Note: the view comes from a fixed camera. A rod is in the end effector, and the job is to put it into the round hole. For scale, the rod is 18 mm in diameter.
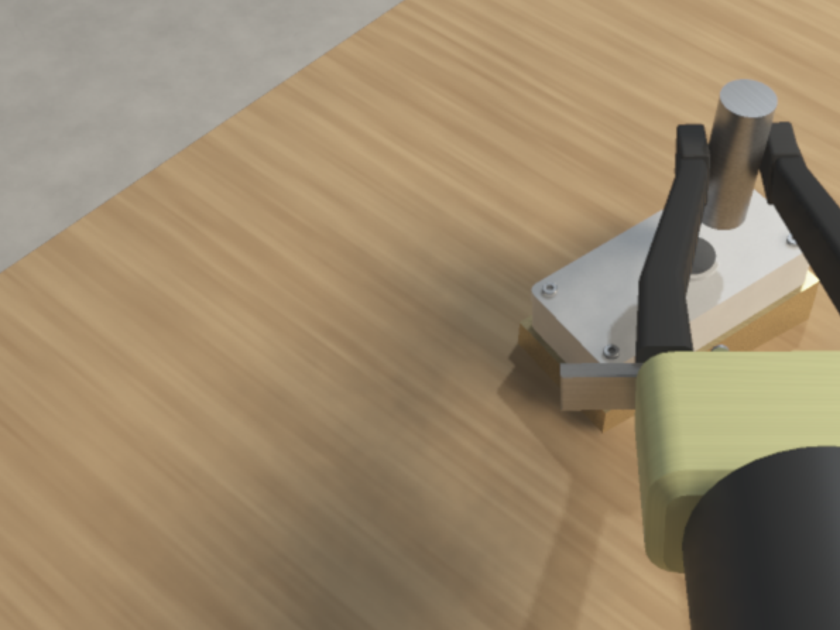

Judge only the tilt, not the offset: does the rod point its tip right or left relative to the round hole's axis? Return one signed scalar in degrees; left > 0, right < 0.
+5
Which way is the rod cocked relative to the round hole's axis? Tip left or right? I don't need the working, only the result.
left
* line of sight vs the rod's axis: 46°
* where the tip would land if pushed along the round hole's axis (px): (715, 246)
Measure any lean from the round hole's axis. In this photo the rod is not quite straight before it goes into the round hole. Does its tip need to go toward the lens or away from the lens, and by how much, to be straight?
Away from the lens, 4°
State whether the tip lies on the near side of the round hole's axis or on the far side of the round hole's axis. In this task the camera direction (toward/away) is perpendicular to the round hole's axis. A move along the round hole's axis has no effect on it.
far side
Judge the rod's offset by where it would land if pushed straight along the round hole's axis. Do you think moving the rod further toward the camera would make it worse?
No
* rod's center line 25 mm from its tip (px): (733, 158)
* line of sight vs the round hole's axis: 40°
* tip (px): (719, 211)
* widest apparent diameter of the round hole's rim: 53 px
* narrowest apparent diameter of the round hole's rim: 39 px
